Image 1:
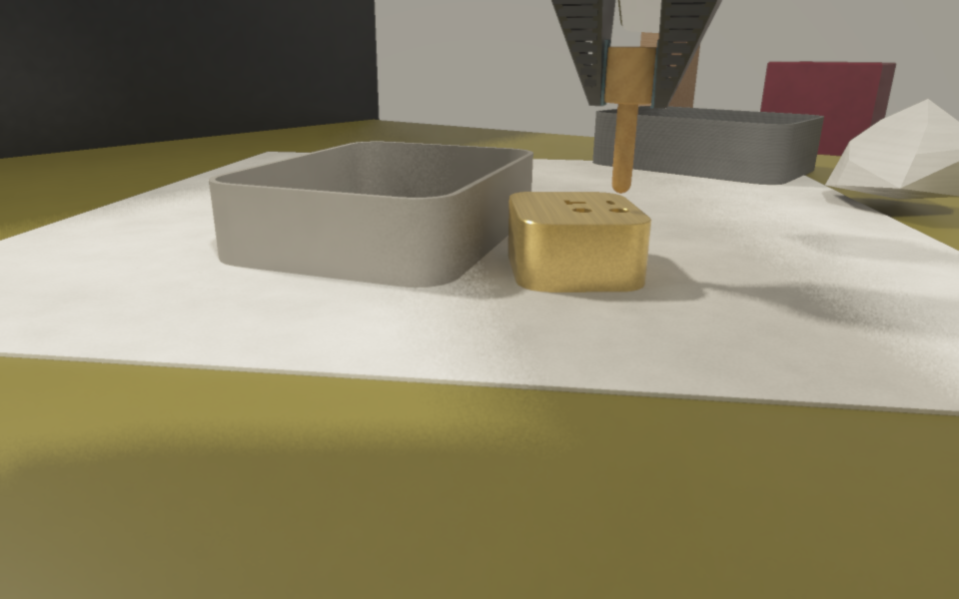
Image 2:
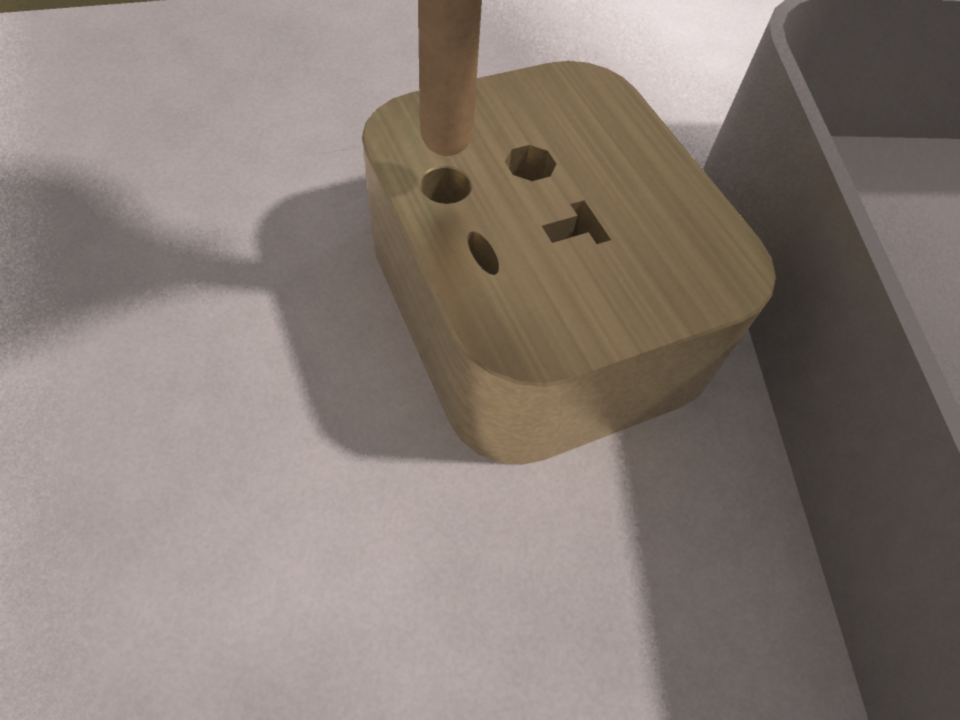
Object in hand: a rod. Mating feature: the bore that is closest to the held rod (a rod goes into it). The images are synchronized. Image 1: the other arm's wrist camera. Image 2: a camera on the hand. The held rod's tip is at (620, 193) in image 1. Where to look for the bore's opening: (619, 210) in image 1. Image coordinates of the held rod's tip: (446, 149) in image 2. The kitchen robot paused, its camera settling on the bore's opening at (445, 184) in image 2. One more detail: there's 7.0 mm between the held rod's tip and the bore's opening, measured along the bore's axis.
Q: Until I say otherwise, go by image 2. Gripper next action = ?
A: It's lined up and straight, so push it straight in.
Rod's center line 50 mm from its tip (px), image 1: (631, 59)
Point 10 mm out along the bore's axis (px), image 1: (621, 185)
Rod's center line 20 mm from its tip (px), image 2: (449, 20)
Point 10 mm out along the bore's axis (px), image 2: (447, 133)
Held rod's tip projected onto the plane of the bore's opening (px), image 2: (445, 184)
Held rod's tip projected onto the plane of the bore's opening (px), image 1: (619, 210)
